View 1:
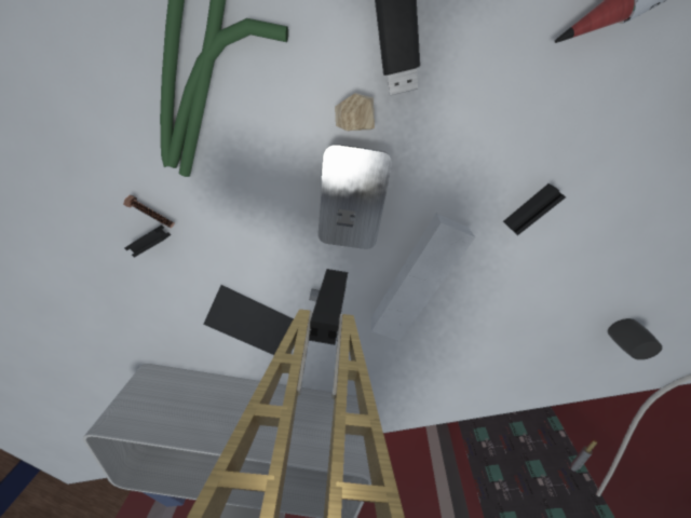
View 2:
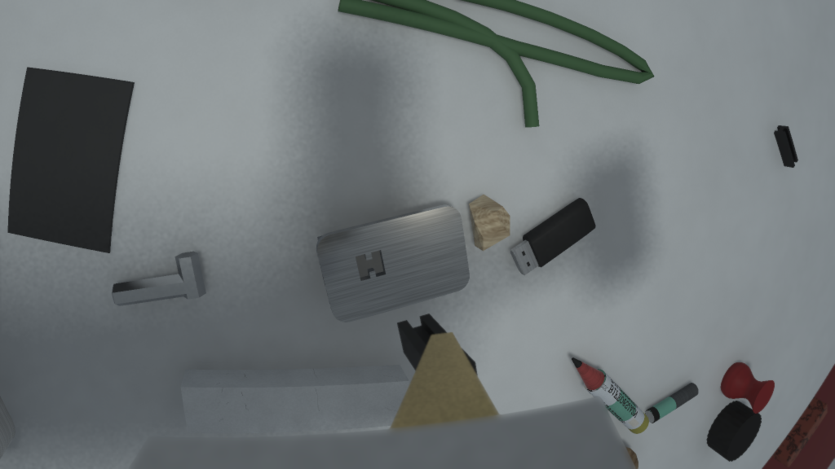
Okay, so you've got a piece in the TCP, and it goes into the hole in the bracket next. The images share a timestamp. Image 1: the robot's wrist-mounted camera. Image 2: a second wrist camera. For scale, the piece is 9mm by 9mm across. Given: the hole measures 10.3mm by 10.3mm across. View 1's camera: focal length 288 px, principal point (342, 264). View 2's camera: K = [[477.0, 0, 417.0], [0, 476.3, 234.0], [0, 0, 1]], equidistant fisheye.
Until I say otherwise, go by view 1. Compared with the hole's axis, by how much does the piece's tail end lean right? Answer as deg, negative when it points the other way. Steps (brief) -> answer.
Tip at (336, 279)
30 mm back along its center line: (323, 330)
If it were straight, that would be at (327, 331)
The difference has a component of 4.4 px left
At about 3.04 px/mm, that's 4.4 / 3.04 = 1.4 mm
Its tail end leans asin(1.4 / 30) = 3° that way, so its tip points right
So: -3
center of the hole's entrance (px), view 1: (345, 218)
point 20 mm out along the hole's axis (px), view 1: (343, 232)
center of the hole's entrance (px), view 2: (370, 265)
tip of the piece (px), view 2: (416, 333)
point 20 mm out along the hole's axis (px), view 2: (382, 281)
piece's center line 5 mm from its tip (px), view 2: (421, 340)
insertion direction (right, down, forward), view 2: [-0.30, -0.22, 0.93]
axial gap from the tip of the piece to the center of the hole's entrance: 62.7 mm
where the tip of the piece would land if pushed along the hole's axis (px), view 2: (368, 266)
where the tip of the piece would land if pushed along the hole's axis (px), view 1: (345, 219)
